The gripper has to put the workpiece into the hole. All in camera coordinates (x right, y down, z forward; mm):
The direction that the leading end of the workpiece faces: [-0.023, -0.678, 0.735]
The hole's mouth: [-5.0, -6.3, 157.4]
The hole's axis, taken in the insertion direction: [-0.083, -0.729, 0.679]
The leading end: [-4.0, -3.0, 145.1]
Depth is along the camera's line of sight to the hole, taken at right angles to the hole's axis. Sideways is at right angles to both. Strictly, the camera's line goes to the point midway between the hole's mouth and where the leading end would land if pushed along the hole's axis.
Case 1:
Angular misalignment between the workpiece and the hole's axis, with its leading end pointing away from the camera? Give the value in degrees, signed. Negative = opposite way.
4
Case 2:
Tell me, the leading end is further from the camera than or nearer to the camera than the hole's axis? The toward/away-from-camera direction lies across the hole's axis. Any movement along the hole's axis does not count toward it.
nearer
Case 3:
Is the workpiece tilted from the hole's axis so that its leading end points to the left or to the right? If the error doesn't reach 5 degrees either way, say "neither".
neither
